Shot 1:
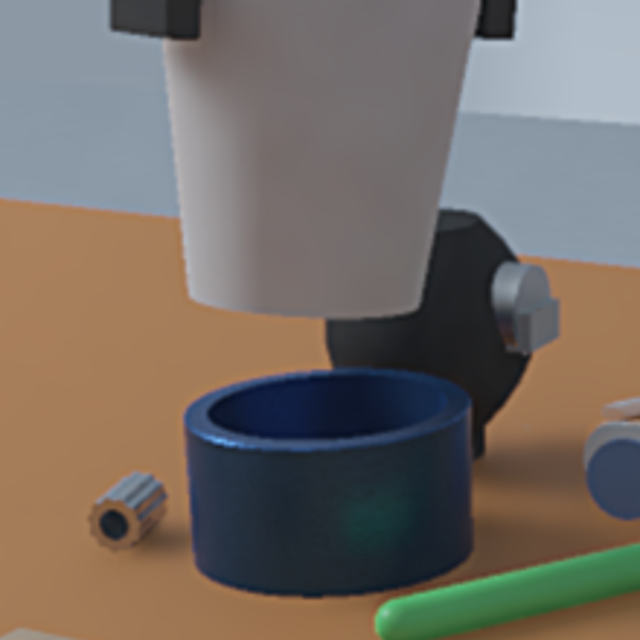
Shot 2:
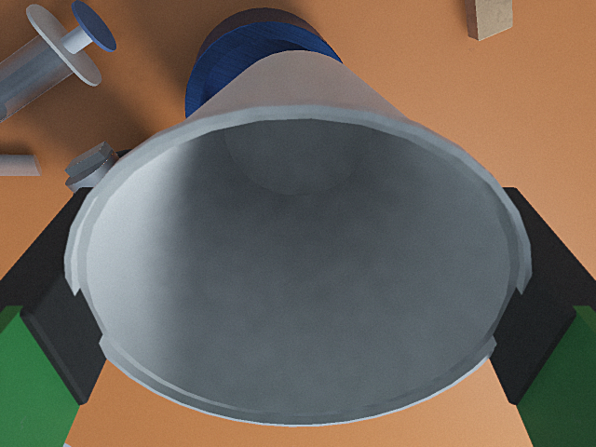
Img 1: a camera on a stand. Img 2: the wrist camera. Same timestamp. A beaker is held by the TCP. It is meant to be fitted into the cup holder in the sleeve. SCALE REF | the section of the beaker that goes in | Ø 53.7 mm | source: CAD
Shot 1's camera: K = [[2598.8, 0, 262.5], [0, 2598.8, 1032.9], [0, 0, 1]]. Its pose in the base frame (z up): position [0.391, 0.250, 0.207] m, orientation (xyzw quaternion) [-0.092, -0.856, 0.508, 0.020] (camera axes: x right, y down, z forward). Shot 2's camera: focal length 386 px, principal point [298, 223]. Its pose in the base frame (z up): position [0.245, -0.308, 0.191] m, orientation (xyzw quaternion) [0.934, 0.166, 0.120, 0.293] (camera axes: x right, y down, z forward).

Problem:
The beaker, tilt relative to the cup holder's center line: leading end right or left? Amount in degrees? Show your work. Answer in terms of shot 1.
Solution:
Leading end at [304, 298]
50 mm back along its center line: [315, 70]
If it were straight, that would be at [292, 73]
The difference has a component of 22.3 px right
At about 4.46 px/mm, that's 22.3 / 4.46 = 5.0 mm
Its back end leans asin(5.0 / 50) = 6° that way, so its leading end points left
=> Left, 6 degrees
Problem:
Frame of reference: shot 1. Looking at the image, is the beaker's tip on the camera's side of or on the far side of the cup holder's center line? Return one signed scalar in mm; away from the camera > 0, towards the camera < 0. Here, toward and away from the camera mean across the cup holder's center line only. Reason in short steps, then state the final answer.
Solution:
Shot 1: leading end at [304, 298], cup holder at [326, 406]
Shot 2: leading end at [298, 131], cup holder at [271, 115]
Let g be the gap along the axis, d the offset away from shot 1's camera, and s the offset to the right in shot 1
s ≈ -4.0 mm
In shot 1 it looks 24.6 mm out along the axis: 0.96 g + 0.27 d = 24.6
In shot 2 it looks 7.9 mm across the axis (right is positive): -0.67 d - 0.75 s = 7.9
Solving: g = 27.7 mm, d = -7.3 mm
=> -7.3
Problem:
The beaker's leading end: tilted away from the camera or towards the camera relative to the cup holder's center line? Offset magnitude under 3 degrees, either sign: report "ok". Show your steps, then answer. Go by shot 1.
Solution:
If it were straight, the beaker would be seen about 77° from end-on
It's seen about 81° from end-on
Its back end leans 81 - 77 = 4° away from the camera, so its leading end points towards the camera
=> Towards
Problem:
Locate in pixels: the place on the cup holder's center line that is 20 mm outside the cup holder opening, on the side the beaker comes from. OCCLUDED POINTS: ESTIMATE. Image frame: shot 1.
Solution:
[322, 322]
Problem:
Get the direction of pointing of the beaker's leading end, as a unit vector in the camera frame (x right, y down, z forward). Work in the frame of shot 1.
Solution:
[-0.04, 0.91, 0.41]
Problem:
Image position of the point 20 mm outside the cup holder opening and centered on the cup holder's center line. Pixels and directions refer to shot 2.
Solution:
[275, 135]
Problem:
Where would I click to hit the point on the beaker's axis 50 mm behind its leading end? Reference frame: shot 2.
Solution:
[298, 214]
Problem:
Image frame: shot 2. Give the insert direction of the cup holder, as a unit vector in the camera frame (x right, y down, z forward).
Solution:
[-0.13, -0.59, 0.80]
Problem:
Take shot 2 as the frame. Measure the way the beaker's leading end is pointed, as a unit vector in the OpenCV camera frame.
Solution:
[0.00, -0.60, 0.80]
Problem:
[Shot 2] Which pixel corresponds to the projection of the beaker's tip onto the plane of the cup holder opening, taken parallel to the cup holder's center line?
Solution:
[289, 105]
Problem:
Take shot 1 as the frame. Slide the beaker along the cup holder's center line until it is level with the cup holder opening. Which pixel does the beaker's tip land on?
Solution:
[310, 415]
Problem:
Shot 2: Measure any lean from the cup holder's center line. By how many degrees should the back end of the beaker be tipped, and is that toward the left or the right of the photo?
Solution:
7°, toward the right.
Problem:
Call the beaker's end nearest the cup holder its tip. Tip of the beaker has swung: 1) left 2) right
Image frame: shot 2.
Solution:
2
